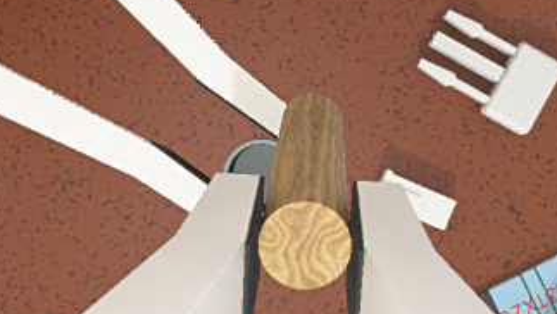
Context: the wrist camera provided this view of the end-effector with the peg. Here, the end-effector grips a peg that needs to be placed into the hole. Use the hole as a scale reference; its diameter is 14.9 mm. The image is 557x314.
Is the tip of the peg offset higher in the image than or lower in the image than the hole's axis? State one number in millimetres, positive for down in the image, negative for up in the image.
-11.7

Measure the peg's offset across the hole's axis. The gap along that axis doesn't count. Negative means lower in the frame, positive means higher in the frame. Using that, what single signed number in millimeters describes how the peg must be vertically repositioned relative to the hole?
-11.7 mm

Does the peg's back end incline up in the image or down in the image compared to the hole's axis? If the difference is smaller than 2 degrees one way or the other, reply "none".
down

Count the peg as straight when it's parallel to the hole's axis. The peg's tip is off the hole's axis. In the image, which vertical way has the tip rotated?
Up

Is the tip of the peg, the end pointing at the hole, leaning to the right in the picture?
Yes

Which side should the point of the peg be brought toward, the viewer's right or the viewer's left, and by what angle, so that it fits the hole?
The viewer's left, 3°

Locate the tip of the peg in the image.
(311, 123)

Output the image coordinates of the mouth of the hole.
(261, 178)

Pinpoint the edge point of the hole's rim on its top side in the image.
(261, 143)

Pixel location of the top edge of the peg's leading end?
(311, 93)

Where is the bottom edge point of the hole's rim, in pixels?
(261, 212)

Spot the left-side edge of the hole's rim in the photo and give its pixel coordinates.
(227, 178)

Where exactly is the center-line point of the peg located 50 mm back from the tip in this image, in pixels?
(307, 190)

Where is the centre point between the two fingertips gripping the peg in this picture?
(305, 229)

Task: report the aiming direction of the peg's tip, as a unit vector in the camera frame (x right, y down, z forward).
[0.03, -0.28, 0.96]

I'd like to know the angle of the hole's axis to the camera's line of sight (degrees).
2 degrees

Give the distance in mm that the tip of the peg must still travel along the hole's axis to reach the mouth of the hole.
Unclear when looking along the axis: about 0 to 22 mm. A look from the side would help.
